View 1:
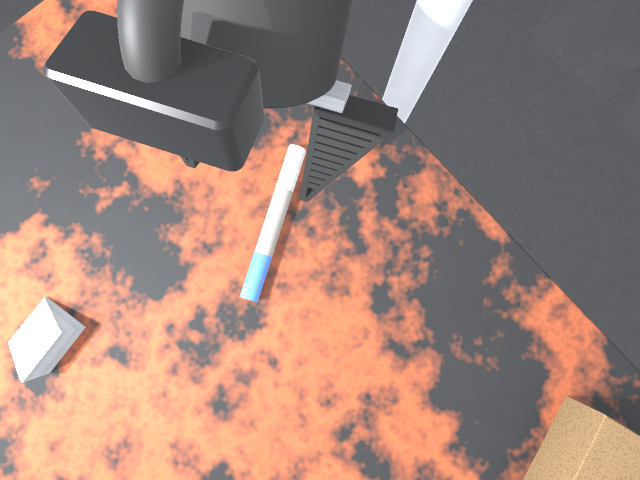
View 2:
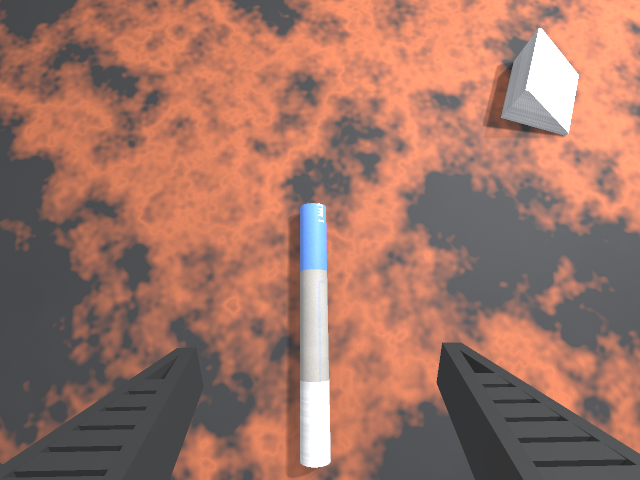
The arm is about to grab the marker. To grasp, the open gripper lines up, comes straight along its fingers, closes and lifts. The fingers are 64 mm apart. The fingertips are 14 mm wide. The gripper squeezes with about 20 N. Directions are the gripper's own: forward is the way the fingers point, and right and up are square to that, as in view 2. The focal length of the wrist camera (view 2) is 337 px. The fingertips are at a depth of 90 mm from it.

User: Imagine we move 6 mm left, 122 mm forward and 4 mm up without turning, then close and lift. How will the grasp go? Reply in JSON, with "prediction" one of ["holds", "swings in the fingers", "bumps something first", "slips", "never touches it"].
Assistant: {"prediction": "holds"}

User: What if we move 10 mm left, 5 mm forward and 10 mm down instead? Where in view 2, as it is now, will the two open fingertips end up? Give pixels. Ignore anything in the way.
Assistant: (178, 382) and (396, 378)

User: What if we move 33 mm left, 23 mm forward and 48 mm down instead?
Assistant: (151, 423) and (318, 420)
